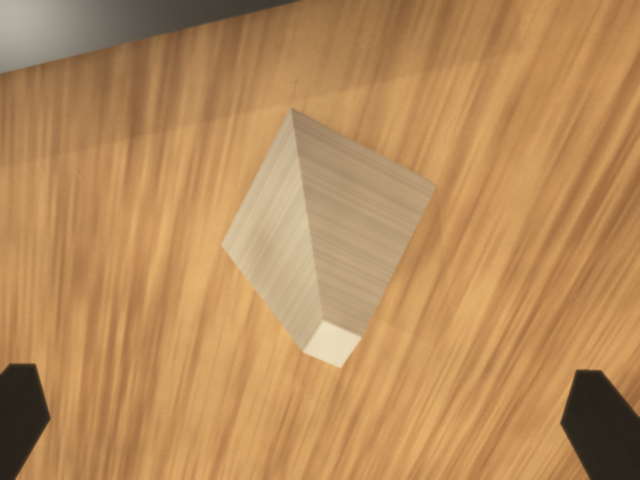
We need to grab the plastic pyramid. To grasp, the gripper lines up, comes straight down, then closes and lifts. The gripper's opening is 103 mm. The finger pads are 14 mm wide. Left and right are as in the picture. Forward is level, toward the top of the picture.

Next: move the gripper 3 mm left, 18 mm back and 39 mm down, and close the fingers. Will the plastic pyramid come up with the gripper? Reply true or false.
false

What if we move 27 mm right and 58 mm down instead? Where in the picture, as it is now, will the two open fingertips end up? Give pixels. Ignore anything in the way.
(226, 250) and (577, 256)
